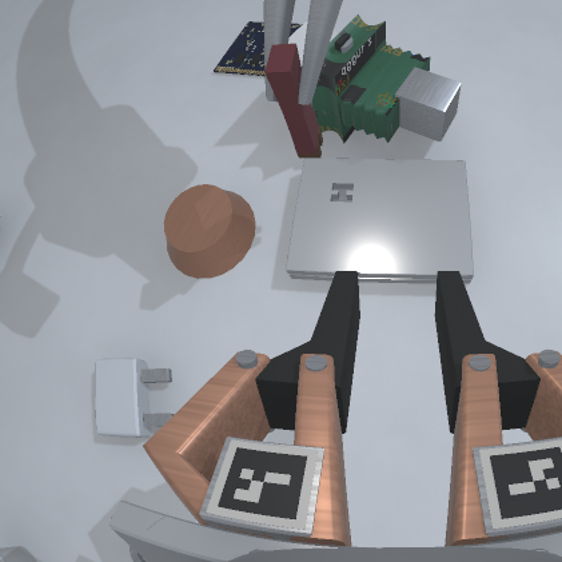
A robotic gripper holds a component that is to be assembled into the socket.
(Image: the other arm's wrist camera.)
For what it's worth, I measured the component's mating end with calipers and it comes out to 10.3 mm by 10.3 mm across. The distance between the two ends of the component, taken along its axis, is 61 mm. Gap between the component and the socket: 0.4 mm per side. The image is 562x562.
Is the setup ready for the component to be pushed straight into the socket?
No. Swing the component's rear end 6.8° farther from the camera, pivoting on its lower end. Shift the component 10 mm right and 7 mm closer to the camera. Then guide it straight in.
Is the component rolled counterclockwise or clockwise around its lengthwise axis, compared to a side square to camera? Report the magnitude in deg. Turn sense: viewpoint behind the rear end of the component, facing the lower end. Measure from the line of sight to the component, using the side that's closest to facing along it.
clockwise, 22.6°
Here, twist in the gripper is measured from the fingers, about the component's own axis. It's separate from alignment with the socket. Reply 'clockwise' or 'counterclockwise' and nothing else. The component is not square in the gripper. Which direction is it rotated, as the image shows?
counterclockwise
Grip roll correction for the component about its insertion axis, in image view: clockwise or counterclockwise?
clockwise
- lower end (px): [311, 149]
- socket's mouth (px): [342, 192]
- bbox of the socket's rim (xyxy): [330, 183, 353, 202]
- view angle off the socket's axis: 32.8°
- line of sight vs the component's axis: 33.0°
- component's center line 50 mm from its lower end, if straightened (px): [289, 65]
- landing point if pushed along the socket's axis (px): [321, 186]
